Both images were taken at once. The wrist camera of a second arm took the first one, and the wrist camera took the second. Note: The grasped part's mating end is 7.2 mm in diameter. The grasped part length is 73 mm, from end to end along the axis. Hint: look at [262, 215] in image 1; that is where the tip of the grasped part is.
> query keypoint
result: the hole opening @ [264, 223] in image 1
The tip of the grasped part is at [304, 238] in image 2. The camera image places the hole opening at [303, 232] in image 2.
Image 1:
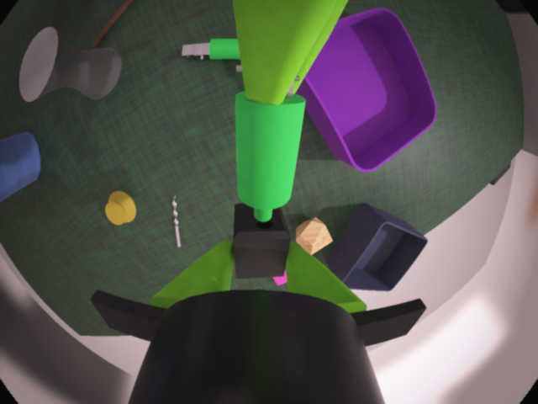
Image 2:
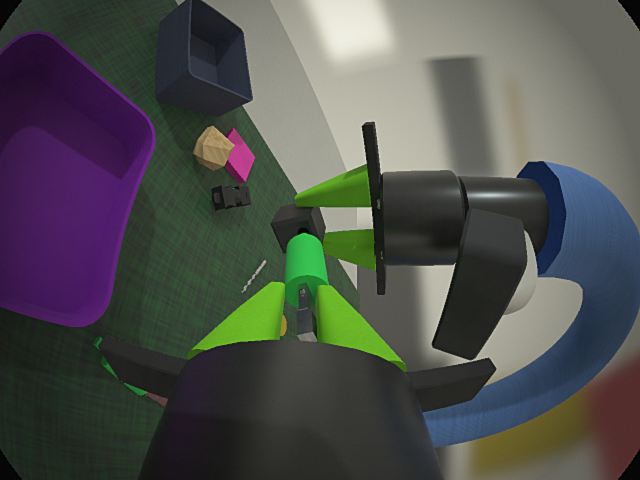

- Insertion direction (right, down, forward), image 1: [-0.06, 0.86, 0.50]
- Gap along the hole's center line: 5 mm
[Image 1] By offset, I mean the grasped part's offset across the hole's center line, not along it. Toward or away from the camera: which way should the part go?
Away from the camera
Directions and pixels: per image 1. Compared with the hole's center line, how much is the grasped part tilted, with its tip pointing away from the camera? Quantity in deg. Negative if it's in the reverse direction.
12
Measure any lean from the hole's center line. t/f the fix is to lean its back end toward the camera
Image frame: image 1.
false
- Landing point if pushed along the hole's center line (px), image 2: [305, 234]
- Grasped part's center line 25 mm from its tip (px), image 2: [305, 262]
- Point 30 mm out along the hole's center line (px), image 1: [269, 155]
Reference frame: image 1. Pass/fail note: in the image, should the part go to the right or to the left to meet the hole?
To the right
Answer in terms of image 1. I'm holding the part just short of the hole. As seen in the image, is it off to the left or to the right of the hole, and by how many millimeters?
To the left, 1 mm
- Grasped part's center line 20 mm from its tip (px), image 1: [265, 175]
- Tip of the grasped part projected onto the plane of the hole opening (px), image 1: [262, 224]
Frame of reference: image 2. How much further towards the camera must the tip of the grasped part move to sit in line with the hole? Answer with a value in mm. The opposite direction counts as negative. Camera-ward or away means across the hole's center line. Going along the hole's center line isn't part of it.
0
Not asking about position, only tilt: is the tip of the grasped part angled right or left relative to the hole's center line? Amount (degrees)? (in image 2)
10° left
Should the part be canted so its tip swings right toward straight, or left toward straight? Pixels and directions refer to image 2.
Right
